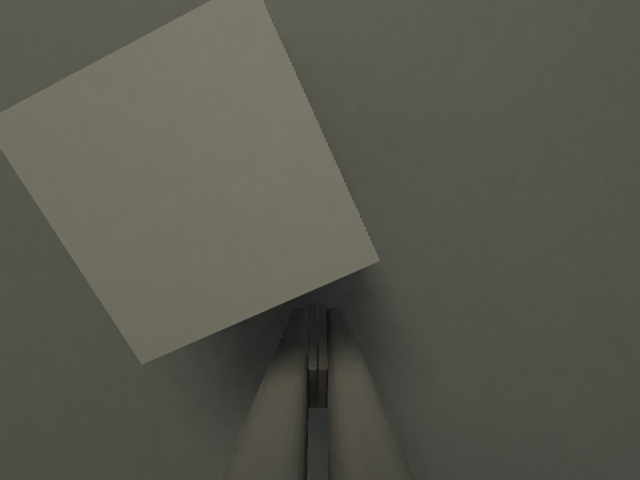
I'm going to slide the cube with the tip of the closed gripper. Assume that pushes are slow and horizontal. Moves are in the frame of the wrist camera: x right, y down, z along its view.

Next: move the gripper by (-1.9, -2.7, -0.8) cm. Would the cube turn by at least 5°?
Yes
